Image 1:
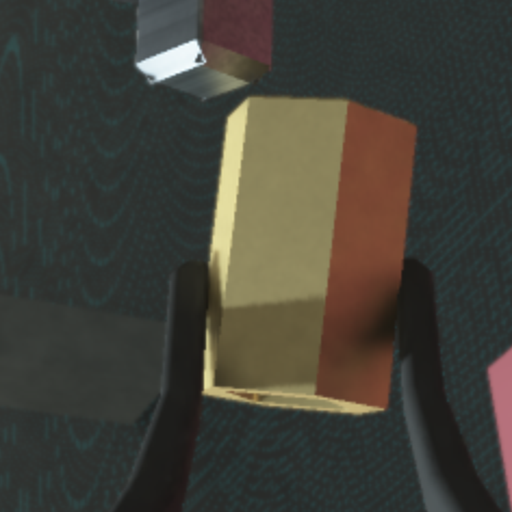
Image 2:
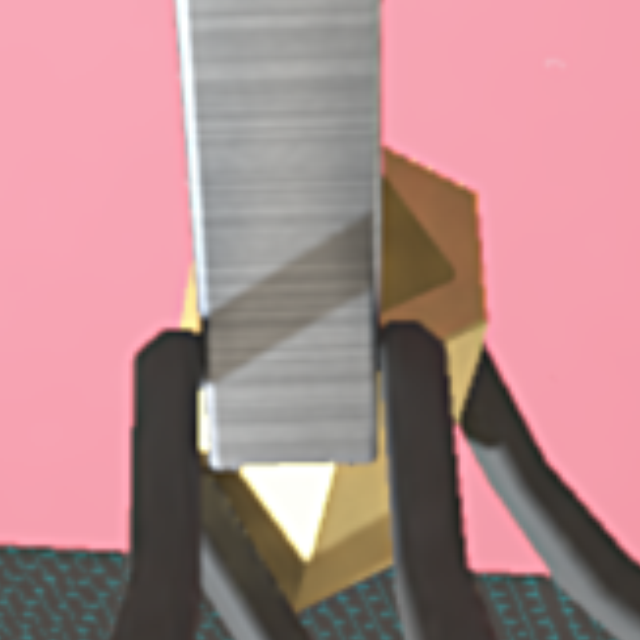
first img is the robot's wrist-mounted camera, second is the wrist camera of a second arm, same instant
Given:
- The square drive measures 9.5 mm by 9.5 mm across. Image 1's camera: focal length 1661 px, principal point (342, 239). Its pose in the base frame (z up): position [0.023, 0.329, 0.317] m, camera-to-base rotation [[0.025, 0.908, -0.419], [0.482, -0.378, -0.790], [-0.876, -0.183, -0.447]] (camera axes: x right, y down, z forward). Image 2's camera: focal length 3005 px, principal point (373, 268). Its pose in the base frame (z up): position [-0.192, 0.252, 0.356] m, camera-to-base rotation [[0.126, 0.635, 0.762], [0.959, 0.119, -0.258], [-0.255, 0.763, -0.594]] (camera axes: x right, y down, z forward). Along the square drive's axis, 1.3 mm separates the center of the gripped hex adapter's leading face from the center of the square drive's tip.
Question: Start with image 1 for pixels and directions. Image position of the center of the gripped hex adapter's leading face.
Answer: (321, 119)
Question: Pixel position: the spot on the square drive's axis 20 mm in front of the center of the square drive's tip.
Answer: (195, 286)
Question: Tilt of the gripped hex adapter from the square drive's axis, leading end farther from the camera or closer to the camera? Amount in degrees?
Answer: closer, 6 degrees
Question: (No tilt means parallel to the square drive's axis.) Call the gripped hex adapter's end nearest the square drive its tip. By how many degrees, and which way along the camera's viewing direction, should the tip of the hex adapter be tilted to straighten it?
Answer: 6° away from the camera
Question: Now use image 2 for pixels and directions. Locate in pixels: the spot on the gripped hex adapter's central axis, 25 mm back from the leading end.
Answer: (293, 465)
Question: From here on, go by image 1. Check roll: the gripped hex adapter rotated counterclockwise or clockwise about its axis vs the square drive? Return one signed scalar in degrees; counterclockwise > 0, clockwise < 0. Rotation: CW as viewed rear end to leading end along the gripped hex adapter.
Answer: -30
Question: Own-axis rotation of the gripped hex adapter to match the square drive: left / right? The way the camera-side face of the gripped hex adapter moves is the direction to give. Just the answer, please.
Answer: left
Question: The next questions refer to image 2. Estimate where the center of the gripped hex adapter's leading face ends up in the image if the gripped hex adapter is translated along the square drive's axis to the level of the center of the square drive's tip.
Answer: (347, 233)
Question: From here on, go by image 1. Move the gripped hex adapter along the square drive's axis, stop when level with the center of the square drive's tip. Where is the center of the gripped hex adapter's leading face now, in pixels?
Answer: (321, 106)
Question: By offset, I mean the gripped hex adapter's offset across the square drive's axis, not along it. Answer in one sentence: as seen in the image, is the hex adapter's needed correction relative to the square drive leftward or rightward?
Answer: Its needed correction is leftward.
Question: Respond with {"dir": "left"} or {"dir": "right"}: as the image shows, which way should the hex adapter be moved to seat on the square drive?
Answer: {"dir": "left"}
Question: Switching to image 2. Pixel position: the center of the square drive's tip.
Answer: (291, 410)
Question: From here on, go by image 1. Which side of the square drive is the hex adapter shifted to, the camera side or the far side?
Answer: The far side, 6 mm.
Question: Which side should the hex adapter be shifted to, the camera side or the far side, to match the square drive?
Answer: The camera side, 6 mm.
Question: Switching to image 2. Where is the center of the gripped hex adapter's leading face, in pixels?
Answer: (347, 247)
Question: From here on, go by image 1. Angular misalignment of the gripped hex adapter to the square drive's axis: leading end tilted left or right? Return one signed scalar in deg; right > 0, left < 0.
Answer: 5
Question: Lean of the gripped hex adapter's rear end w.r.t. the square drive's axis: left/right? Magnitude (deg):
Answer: left, 5 degrees
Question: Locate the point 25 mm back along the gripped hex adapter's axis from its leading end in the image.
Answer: (292, 372)
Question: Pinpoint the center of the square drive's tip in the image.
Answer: (203, 82)
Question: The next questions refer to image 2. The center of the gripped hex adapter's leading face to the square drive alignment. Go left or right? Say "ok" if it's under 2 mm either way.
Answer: left
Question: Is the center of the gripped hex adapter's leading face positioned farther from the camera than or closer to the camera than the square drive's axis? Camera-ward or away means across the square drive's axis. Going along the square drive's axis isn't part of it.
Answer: farther
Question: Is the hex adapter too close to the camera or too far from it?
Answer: Too far
